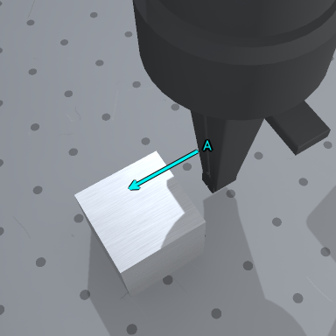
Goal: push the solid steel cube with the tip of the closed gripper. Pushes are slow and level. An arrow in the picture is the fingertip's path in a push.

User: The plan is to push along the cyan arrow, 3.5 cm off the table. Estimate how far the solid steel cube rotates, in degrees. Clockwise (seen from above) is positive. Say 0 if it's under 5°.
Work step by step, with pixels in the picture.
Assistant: The push goes from (196, 151) to (130, 188).
In the picture, it goes mostly left.
The center of mass is at (143, 226). Projected to the push's height, it's at (142, 220).
The push's line passes above the center of mass.
Pushing left, above the center of mass, turns it counterclockwise.
Answer: -32
